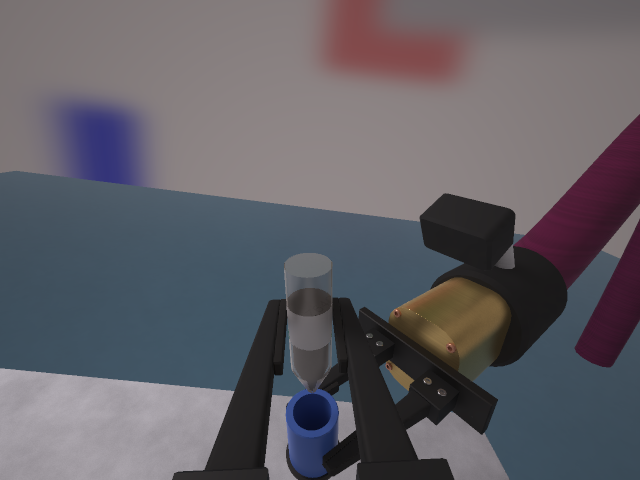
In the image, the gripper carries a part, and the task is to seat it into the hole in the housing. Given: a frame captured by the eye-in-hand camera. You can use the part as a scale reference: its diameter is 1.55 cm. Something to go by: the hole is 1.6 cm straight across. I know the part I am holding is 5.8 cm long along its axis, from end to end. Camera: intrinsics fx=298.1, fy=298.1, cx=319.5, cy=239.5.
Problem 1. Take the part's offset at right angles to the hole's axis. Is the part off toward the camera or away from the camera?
away from the camera

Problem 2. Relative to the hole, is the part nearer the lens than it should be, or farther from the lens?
Farther
